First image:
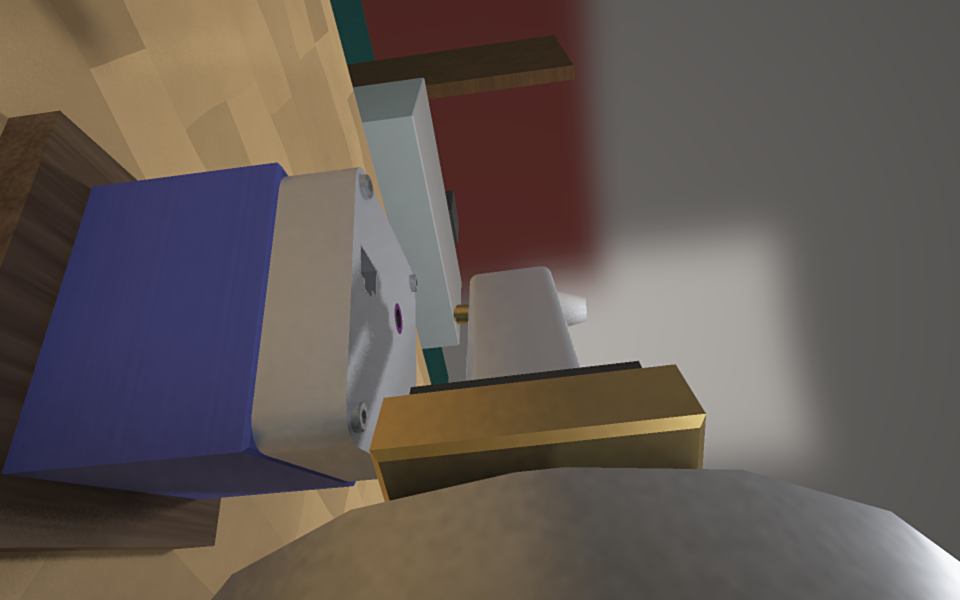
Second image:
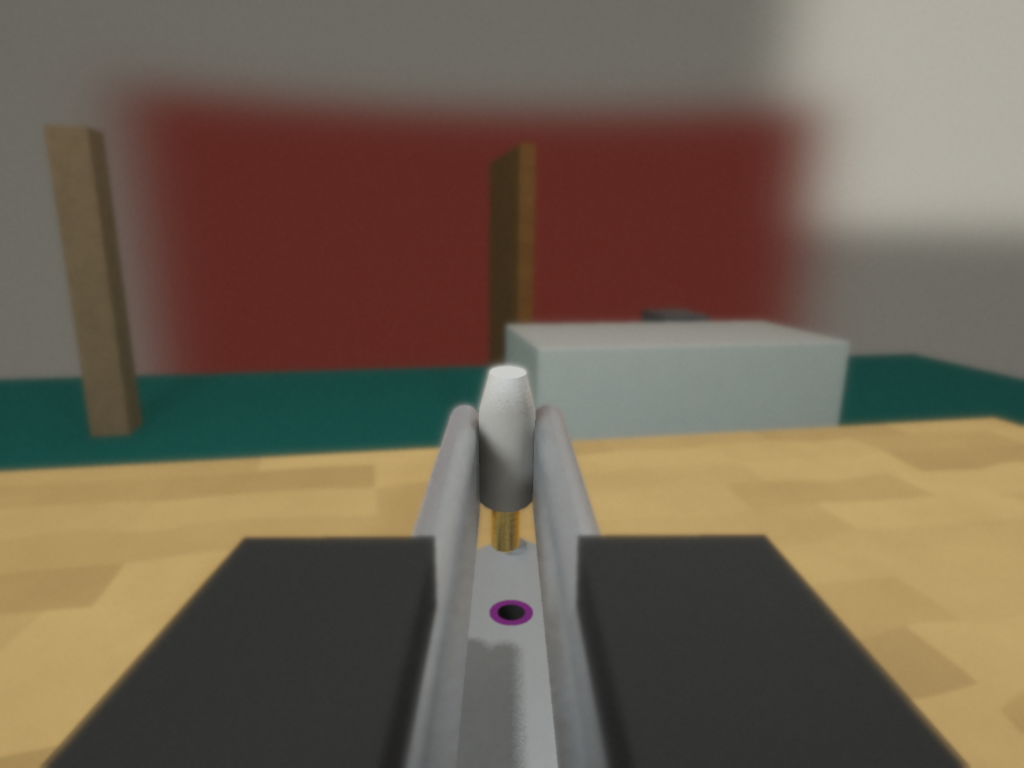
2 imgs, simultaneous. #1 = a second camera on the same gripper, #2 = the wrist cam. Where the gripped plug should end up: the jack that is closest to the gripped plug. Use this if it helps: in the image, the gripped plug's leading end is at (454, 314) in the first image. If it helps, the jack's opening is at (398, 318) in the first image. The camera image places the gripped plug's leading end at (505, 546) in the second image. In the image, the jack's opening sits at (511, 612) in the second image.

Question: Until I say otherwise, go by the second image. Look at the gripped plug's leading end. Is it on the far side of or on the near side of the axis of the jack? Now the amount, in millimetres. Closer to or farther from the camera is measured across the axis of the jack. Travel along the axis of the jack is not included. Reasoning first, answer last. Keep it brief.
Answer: The second image: tip at (505, 546), jack at (511, 612)
The first image: tip at (454, 314), jack at (398, 318)
Let g be the gap along the axis, d the offset away from the second image's camera, and s the offset to the right in the second image
s ≈ -1.4 mm
In the second image it looks 11.9 mm out along the axis: 0.83 g + 0.55 d = 11.9
In the first image it looks 0.6 mm across the axis (down is positive): -0.45 d + 0.9 s = 0.6
Solving: g = 17.1 mm, d = -4.1 mm
Answer: Near side, 4.1 mm
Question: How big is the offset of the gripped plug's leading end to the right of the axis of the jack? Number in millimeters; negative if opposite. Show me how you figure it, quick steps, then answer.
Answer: Tip at (505, 546), jack at (511, 612)
Gap along the axis ≈ 17.0 mm
Pushed straight in, it lands at (504, 624)
Its miss has a component of 6.9 px left
Scale that way ≈ 4.93 px/mm
Offset = 6.9 / 4.93 = 1.4 mm
Answer: -1.4
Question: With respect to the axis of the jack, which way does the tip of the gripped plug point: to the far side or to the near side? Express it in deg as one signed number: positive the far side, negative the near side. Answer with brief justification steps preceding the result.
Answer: If it were straight, the gripped plug would be seen about 62° from end-on
It's seen about 54° from end-on
Its tail end leans 62 - 54 = 8° to the near side, so its tip points to the far side
Answer: 8
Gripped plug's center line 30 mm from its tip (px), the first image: (563, 310)
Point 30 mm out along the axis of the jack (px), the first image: (501, 307)
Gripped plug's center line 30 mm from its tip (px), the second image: (507, 404)
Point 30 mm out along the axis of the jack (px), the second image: (513, 476)
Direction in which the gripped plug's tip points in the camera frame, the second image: [-0.02, 0.93, 0.37]
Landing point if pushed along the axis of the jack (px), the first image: (395, 321)
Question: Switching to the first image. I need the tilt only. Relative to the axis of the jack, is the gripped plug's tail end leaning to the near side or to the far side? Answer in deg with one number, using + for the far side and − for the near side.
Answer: -7
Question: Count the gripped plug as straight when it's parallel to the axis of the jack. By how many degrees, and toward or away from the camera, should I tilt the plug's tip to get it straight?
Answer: 7 degrees, toward the camera.
